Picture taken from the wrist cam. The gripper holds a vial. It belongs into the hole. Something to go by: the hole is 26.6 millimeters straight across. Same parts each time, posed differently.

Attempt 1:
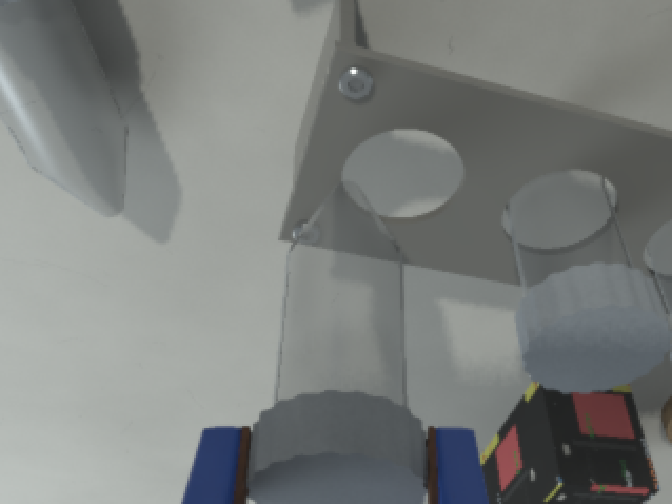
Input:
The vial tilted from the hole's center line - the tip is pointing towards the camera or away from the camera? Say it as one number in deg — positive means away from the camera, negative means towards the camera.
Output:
-2
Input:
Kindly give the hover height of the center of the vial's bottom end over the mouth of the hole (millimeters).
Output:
0.3

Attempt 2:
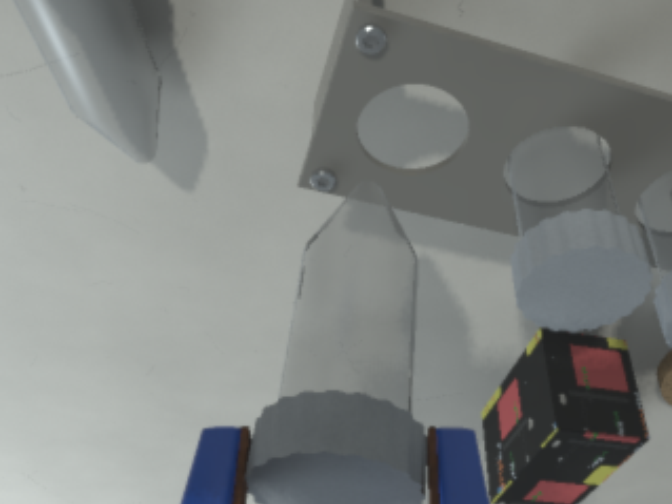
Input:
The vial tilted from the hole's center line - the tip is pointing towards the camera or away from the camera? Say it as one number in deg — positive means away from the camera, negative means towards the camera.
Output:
0
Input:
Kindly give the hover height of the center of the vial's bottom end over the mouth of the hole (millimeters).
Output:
20.8

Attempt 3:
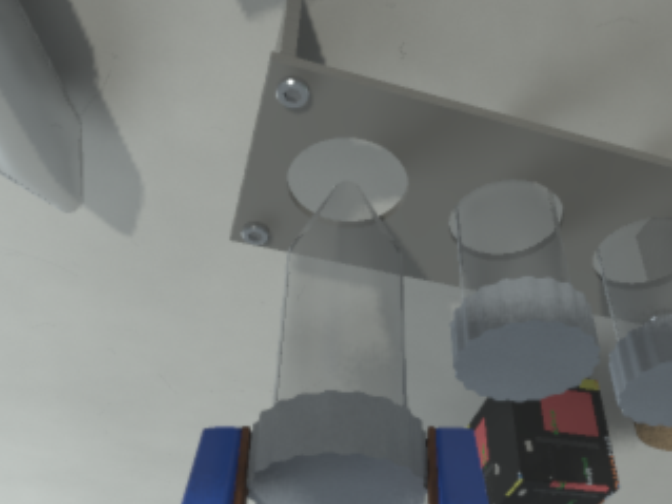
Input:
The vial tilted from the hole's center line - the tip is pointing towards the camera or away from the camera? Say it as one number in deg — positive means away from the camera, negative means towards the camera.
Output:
0
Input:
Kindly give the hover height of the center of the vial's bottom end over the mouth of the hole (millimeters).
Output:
1.5

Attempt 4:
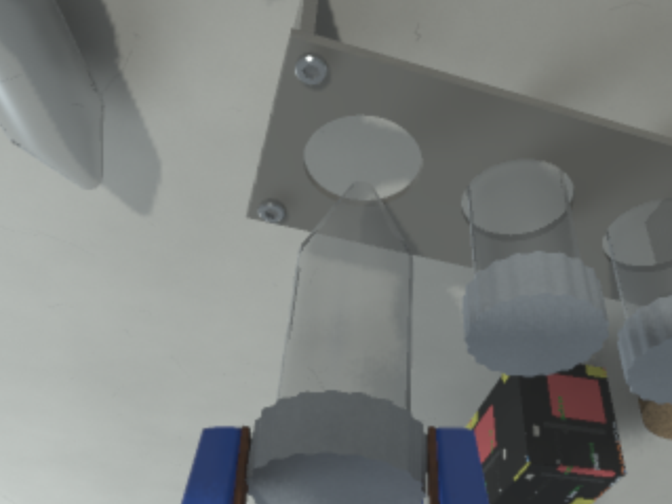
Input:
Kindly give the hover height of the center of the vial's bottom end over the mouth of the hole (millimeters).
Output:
8.0

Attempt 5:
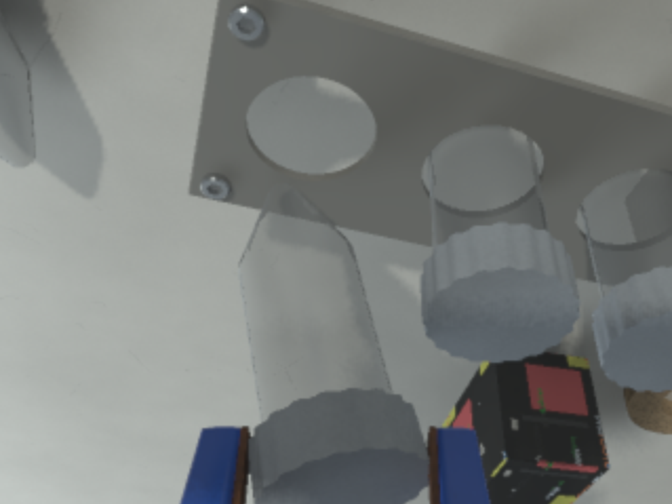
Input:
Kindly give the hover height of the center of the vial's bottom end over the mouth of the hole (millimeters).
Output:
3.4

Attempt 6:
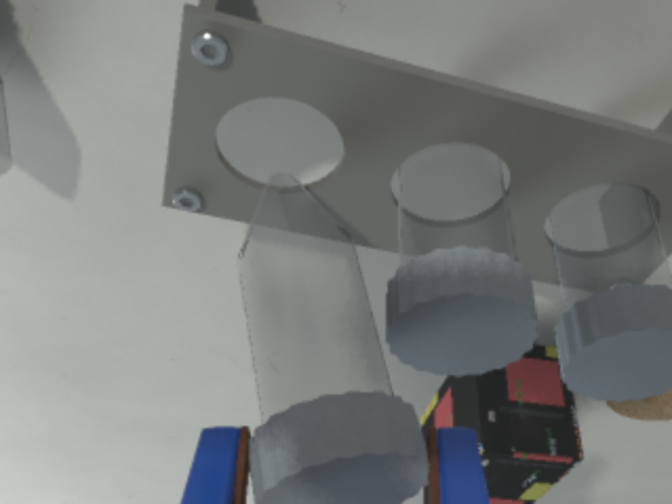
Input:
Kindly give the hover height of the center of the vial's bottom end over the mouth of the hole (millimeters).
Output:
2.8

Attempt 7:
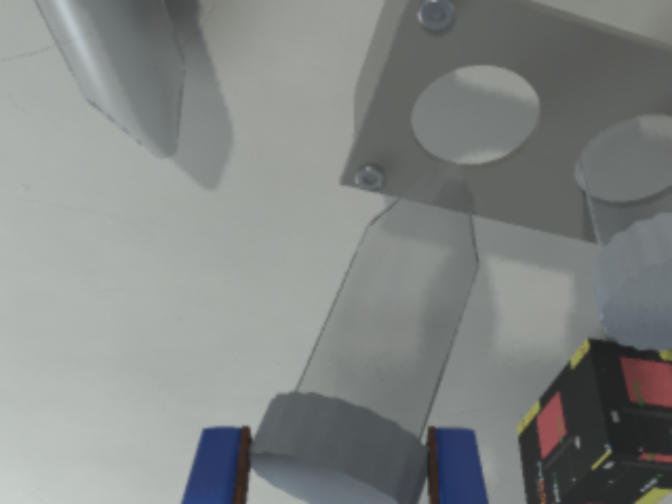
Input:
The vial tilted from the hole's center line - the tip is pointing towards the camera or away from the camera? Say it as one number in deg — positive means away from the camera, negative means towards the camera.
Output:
-6
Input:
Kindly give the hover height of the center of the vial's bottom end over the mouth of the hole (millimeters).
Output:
7.6

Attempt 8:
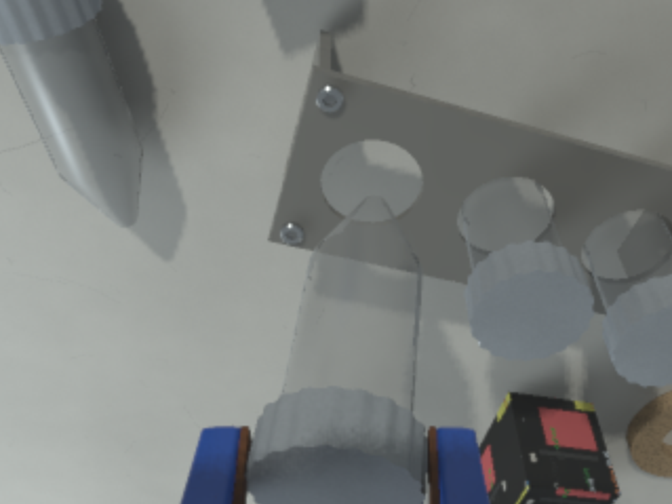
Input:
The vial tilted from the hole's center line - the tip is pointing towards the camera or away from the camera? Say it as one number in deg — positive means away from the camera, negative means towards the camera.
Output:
-5
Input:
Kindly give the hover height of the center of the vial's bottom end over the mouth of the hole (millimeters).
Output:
27.1
